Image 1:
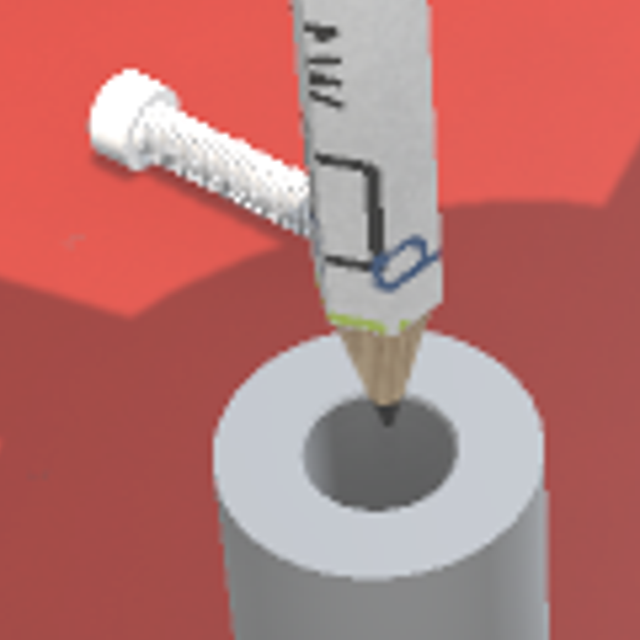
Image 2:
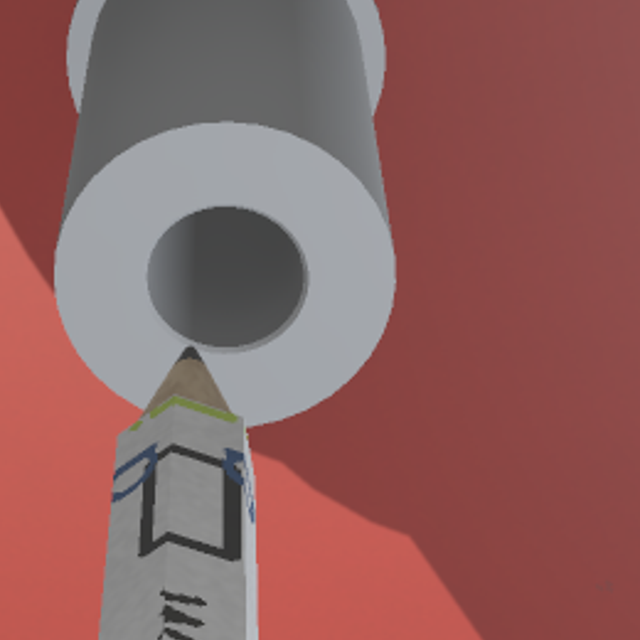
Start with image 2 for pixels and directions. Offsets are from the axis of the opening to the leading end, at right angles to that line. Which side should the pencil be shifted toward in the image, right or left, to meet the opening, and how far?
Right, 2.2 mm
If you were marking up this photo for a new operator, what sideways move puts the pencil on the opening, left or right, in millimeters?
Right, 2.2 mm
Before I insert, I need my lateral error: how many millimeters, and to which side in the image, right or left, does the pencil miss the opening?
2.2 mm, left
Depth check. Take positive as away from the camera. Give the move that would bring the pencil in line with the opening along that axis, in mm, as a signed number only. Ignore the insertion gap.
-2.2
